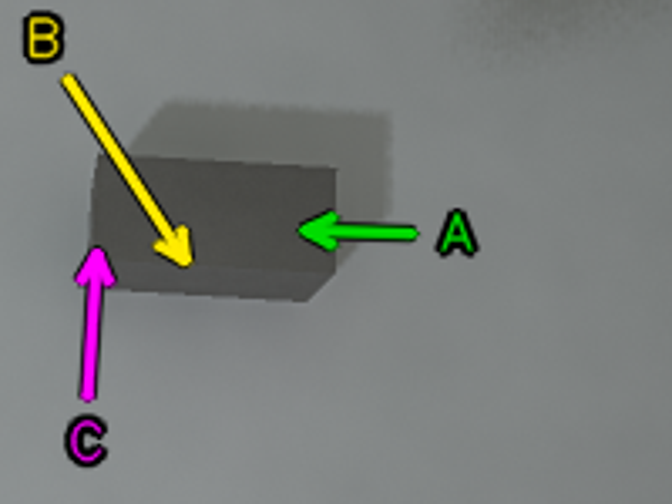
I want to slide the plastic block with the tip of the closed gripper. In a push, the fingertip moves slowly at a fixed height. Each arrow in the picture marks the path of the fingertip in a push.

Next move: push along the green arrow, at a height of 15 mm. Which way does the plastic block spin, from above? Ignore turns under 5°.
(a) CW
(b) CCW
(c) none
c

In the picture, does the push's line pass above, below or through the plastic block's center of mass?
Through it

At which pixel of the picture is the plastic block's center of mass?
(205, 230)

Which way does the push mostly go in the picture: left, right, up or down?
left
